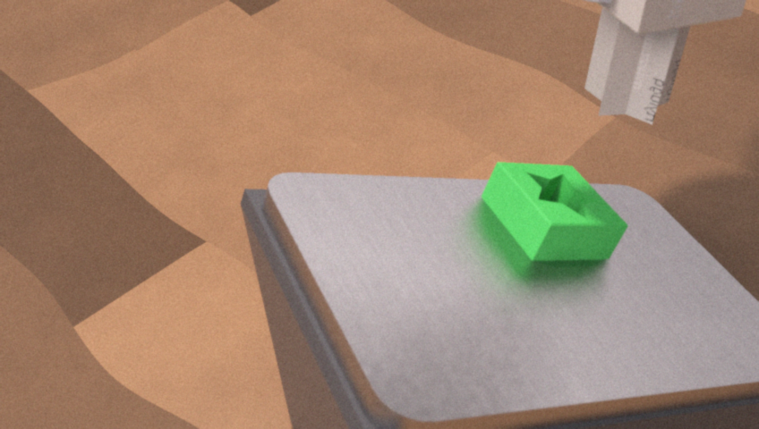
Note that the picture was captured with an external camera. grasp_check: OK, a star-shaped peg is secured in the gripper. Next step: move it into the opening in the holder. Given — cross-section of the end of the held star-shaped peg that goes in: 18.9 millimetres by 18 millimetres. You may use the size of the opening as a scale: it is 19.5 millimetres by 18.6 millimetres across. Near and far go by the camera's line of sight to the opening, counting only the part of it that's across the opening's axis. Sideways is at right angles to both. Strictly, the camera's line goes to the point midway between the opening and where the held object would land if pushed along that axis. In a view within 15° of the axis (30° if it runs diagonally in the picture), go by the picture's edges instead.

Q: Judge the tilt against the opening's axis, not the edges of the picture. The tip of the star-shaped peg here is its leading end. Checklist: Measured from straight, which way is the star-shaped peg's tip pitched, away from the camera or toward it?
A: The tip is pitched 10.9° away from the camera.
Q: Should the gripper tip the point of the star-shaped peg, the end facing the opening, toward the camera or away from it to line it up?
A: Toward the camera
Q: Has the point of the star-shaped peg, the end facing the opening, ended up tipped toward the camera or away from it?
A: Away from it
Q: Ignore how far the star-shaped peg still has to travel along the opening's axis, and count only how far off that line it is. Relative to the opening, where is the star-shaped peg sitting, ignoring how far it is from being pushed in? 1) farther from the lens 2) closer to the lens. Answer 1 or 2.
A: 2
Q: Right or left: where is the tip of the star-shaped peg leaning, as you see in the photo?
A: right
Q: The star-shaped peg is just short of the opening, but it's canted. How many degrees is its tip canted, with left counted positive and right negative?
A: -11.9°
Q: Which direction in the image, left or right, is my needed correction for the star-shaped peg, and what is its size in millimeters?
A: Left, 3.2 mm
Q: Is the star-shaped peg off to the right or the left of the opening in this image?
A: The right
